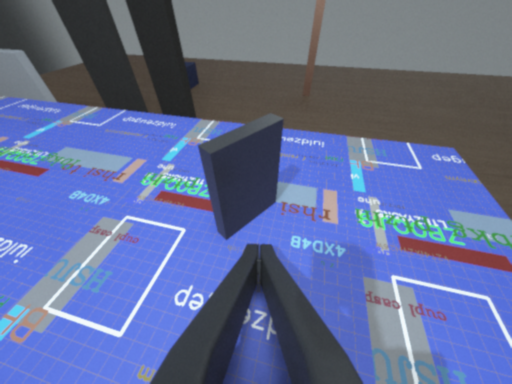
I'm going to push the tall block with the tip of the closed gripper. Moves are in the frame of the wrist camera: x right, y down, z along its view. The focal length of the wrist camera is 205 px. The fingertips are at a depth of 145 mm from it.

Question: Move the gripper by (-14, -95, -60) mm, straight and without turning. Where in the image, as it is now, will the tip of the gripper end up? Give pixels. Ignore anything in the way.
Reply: (227, 74)

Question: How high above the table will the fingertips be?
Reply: 120 mm

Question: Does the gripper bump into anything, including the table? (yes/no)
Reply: no
